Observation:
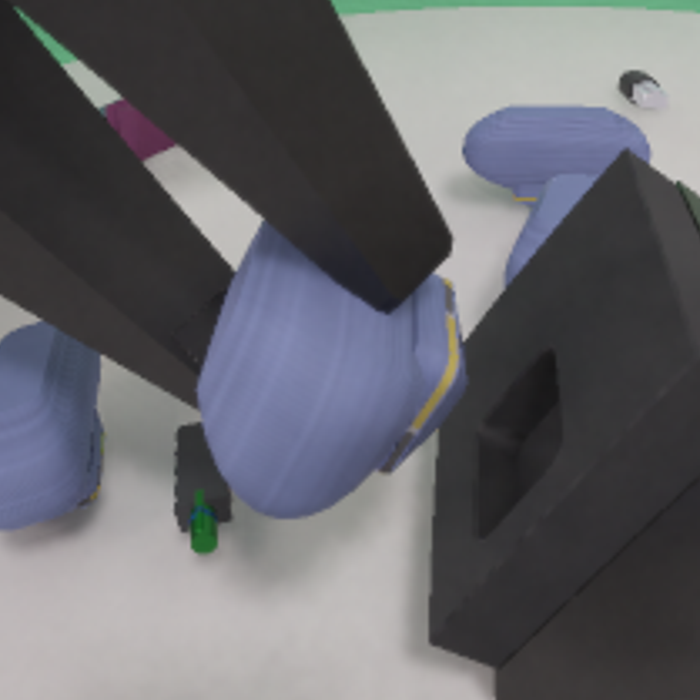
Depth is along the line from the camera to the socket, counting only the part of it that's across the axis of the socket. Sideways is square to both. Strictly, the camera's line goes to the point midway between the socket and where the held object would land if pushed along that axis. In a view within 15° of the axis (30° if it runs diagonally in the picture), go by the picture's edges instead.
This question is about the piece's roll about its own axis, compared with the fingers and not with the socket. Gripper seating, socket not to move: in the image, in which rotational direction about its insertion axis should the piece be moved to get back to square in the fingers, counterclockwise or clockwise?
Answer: Clockwise

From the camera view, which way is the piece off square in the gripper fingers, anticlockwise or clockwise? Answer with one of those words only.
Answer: anticlockwise

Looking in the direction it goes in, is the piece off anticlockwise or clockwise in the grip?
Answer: anticlockwise

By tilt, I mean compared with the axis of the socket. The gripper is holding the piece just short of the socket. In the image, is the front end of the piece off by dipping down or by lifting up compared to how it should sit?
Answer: up

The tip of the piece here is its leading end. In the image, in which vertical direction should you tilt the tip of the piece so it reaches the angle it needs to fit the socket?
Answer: Down

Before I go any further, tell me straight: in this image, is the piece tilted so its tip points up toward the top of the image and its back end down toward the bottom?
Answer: Yes

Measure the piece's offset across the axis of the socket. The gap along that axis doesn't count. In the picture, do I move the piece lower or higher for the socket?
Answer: Move it lower in the picture.

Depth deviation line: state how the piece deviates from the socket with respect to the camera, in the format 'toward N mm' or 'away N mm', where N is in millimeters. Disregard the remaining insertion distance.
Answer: away 3.4 mm

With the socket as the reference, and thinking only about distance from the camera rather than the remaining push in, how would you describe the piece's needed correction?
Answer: Closer to the camera

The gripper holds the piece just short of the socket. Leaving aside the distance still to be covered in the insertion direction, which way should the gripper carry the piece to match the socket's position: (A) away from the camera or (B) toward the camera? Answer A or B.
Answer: B

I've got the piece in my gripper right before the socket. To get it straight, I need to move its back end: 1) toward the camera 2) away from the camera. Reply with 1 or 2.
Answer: 2
